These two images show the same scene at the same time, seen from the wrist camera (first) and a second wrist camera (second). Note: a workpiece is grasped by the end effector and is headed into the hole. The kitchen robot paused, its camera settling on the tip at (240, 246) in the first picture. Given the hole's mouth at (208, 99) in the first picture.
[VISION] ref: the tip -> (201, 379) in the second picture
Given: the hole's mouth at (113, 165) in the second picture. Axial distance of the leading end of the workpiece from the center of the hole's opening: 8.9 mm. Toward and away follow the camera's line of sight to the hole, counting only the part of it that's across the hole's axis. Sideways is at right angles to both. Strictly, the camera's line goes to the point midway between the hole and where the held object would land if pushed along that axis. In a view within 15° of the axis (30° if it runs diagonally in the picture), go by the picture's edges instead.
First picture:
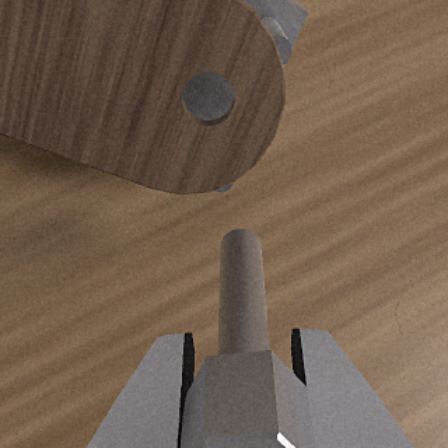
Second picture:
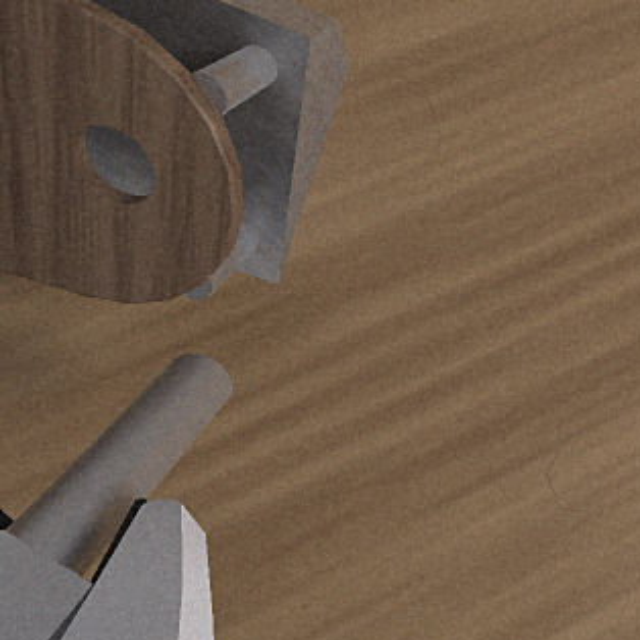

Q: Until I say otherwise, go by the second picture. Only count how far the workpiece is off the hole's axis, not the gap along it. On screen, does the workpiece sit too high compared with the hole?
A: No
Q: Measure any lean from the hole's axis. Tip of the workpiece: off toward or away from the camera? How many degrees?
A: Toward, 2.4°
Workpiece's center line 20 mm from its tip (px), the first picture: (242, 309)
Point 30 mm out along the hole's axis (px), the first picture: (212, 167)
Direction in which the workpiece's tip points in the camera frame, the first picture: [0.02, -0.62, 0.78]
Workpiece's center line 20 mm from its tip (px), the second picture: (119, 470)
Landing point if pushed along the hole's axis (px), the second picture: (228, 347)
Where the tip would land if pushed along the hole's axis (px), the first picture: (237, 224)
